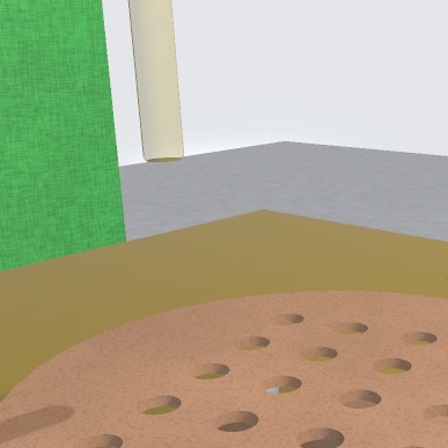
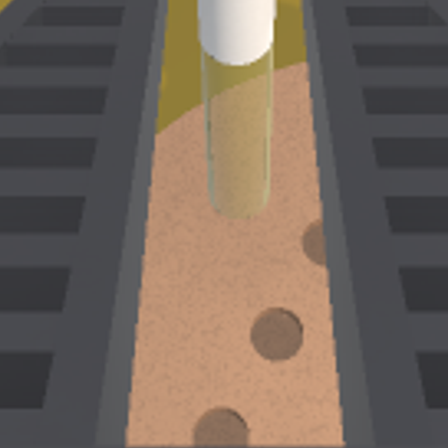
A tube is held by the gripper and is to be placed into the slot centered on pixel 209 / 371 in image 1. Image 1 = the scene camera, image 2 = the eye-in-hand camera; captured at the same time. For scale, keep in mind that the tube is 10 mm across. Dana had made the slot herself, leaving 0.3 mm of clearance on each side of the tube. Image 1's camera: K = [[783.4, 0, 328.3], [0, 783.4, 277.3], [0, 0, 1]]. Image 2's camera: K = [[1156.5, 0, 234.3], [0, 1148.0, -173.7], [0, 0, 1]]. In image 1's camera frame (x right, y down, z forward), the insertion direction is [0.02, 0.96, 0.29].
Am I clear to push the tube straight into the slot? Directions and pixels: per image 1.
No. Shift the tube 7 mm right and 3 mm toward the camera. Then slide it straight in.
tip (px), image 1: (164, 159)
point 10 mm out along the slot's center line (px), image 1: (206, 335)
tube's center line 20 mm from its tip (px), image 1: (156, 76)
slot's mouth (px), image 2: (276, 334)
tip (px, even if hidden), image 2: (238, 193)
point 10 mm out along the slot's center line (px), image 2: (278, 314)
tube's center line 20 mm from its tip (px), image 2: (238, 130)
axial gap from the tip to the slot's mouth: 56 mm
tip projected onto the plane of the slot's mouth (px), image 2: (238, 322)
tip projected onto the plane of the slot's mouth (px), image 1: (181, 369)

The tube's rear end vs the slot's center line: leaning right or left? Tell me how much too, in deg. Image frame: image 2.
0°
